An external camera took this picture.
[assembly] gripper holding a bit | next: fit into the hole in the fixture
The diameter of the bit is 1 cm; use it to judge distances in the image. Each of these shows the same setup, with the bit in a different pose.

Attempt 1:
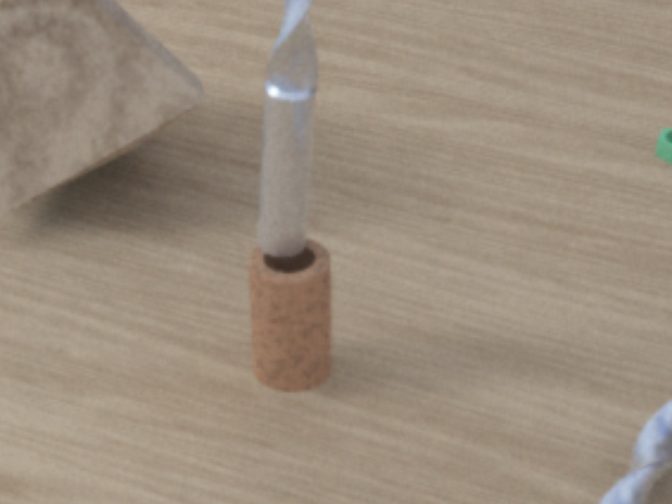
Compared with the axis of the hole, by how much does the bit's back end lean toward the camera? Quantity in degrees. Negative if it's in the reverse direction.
3
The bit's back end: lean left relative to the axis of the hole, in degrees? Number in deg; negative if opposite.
-4
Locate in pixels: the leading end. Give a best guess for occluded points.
x=281, y=246
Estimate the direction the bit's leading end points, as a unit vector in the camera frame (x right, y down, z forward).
[-0.07, 0.76, 0.64]
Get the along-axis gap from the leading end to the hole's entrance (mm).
0.5

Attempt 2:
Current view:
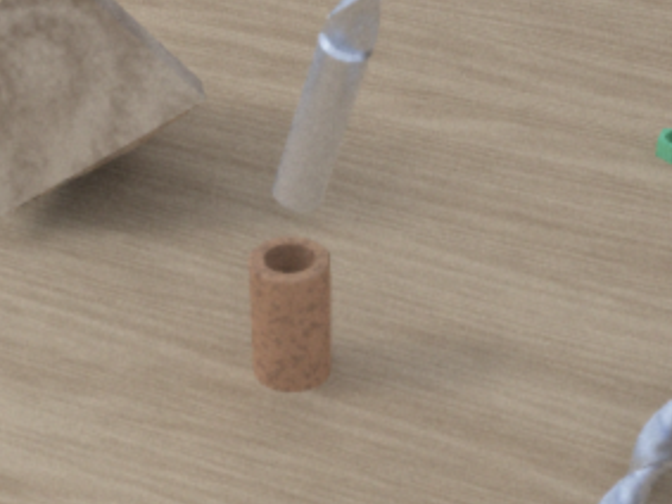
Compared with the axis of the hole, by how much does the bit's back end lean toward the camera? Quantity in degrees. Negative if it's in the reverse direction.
11
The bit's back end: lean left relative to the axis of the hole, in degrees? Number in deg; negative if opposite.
-14
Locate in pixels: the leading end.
x=296, y=197
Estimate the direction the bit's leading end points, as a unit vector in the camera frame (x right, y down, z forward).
[-0.25, 0.65, 0.72]
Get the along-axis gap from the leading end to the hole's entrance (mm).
20.0

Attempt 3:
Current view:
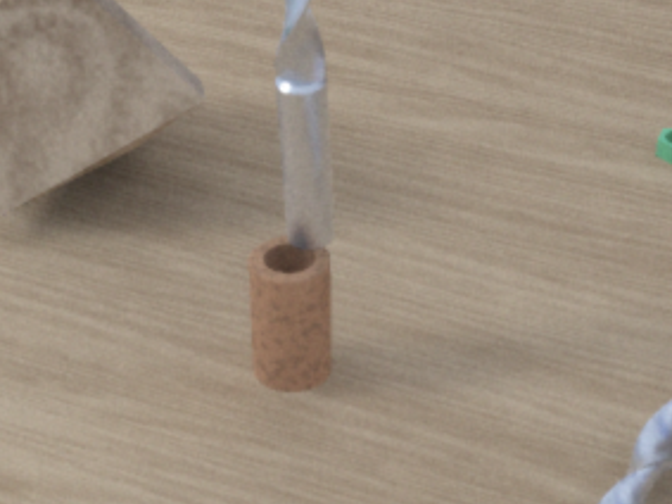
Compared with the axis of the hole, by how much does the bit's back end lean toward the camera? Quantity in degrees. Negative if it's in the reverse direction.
3
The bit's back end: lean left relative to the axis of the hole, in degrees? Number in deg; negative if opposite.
2
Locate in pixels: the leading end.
x=311, y=238
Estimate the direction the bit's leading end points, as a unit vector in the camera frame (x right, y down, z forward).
[0.04, 0.76, 0.65]
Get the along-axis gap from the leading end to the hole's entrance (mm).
0.4

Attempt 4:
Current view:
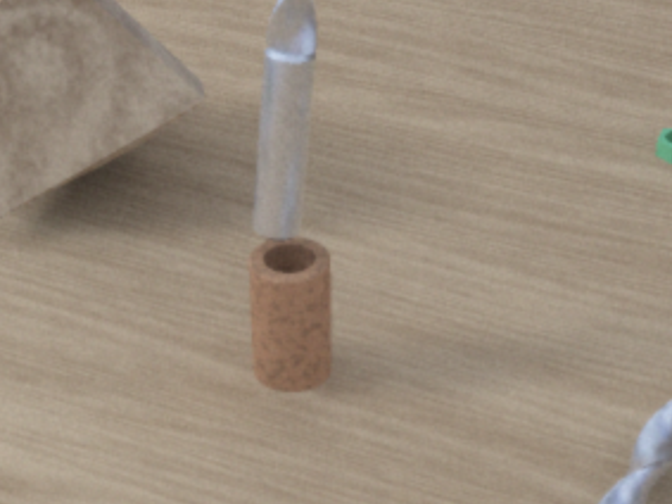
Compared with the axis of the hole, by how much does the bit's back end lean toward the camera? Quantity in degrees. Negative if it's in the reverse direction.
-8
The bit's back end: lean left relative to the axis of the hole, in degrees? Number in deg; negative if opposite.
-6
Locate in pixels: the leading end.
x=276, y=232
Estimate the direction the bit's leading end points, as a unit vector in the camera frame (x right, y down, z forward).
[-0.09, 0.87, 0.49]
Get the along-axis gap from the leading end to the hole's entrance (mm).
4.7

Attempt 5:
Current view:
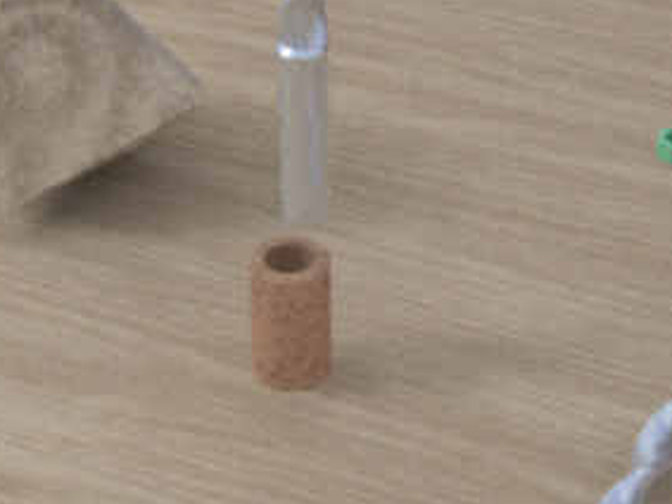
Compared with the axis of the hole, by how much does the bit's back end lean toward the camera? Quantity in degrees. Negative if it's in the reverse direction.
0
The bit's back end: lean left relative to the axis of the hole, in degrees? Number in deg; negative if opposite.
0
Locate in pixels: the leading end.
x=306, y=215
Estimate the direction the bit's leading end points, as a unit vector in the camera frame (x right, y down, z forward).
[0.00, 0.80, 0.60]
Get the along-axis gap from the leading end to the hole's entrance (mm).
7.0

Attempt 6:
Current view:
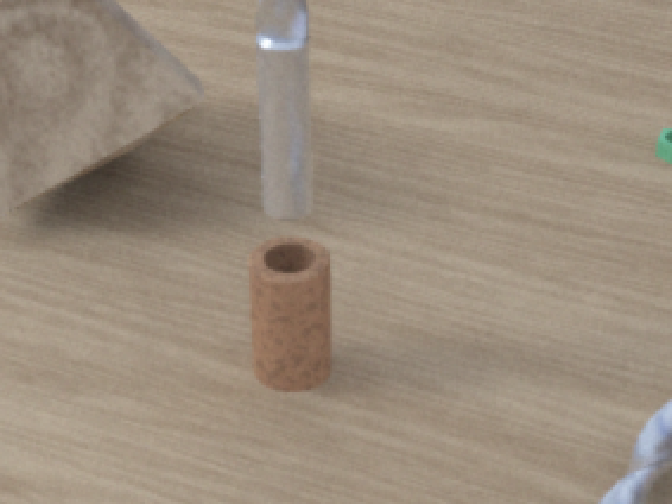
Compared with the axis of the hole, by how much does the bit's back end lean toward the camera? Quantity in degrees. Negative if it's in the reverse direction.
0
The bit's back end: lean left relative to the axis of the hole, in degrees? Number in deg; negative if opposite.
0
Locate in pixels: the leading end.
x=287, y=210
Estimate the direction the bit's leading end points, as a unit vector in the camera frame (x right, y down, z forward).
[0.00, 0.80, 0.60]
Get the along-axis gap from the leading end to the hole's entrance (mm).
11.6
